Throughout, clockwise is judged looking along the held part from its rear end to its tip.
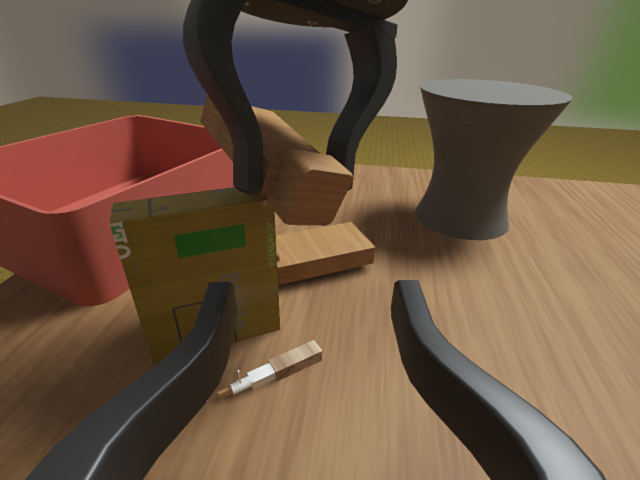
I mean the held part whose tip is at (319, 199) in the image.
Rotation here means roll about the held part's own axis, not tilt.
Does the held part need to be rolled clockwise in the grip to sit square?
Yes

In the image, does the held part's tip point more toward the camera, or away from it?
Toward
